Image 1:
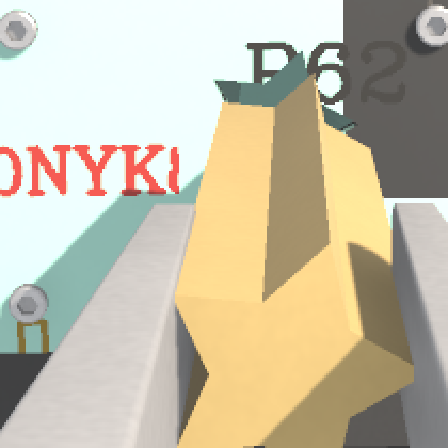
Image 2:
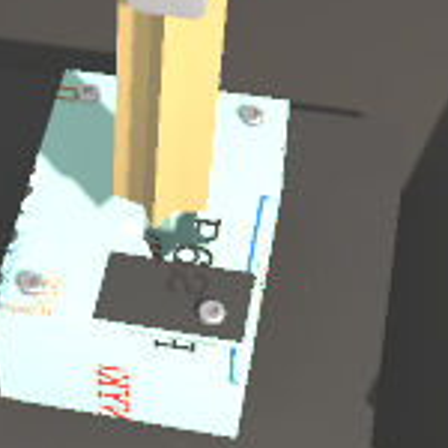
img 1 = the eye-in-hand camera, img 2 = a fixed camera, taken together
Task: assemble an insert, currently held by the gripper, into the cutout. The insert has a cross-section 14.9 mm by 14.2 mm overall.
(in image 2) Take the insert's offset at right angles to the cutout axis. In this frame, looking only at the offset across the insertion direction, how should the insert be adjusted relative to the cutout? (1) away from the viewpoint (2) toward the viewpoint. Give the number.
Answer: 1
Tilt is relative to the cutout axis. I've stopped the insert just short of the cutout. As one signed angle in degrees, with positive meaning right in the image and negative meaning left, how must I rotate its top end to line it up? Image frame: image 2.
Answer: -2.2°
